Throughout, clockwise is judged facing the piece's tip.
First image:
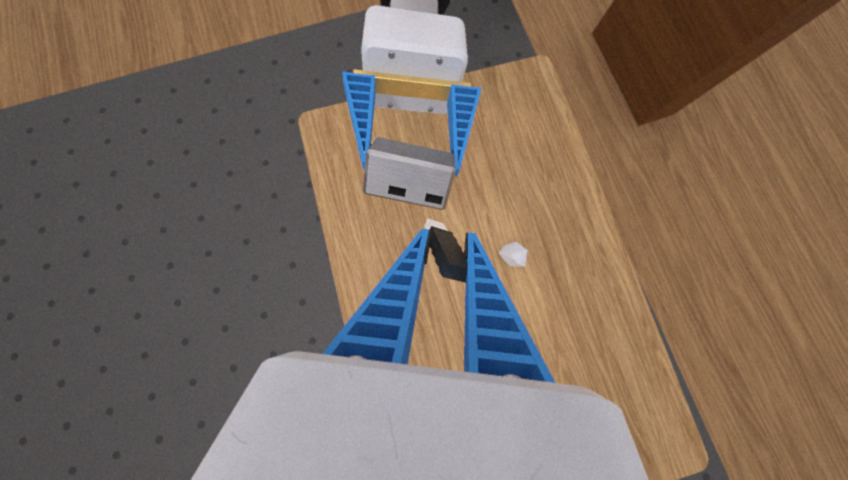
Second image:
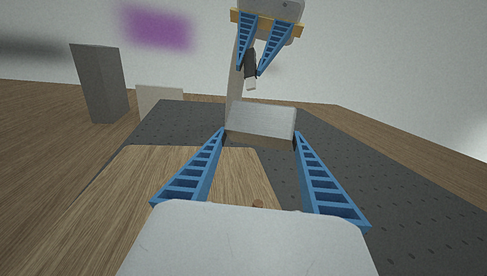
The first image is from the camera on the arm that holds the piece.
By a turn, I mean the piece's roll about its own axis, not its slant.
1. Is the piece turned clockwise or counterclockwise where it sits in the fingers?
counterclockwise
